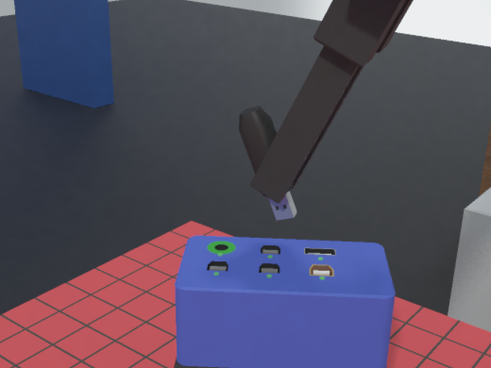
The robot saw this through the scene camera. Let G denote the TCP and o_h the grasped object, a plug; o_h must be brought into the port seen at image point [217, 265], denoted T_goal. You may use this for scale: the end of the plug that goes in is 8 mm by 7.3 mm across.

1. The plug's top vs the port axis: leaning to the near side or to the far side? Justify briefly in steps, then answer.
If it were straight, the plug would be seen about 65° from end-on
It's seen about 67° from end-on
Its top leans 67 - 65 = 2° to the far side, so its lower end points to the near side
Answer: Far side
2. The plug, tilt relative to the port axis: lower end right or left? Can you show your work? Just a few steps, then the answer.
Lower end at (287,215)
30 mm back along its center line: (264,150)
If it were straight, that would be at (291,147)
The difference has a component of 26.1 px left
At about 2.48 px/mm, that's 26.1 / 2.48 = 10.5 mm
Its top leans asin(10.5 / 30) = 20° that way, so its lower end points right
Answer: Right
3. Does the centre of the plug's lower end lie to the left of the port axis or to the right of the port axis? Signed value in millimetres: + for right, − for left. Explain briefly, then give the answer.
Lower end at (287,215), port at (217,265)
Gap along the axis ≈ 12.5 mm
Pushed straight in, it lands at (286,241)
Its miss has a component of 67.9 px right
Scale that way ≈ 2.43 px/mm
Offset = 67.9 / 2.43 = 27.9 mm
Answer: 27.9
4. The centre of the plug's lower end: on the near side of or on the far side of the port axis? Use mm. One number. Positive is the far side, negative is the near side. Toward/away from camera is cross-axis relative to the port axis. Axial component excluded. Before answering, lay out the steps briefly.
Lower end at (287,215), port at (217,265)
Gap along the axis ≈ 12.5 mm
Pushed straight in, it lands at (286,241)
Its miss has a component of 25.7 px to the far side
Scale that way ≈ 1.15 px/mm
Offset = 25.7 / 1.15 = 22.3 mm
Answer: 22.3
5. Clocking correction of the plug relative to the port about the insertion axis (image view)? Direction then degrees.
CCW 17 deg
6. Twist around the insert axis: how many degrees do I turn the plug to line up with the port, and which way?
17°, counterclockwise
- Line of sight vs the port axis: 61°
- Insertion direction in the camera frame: [-0.03, 0.91, 0.40]
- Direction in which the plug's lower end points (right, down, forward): [0.32, 0.88, 0.35]
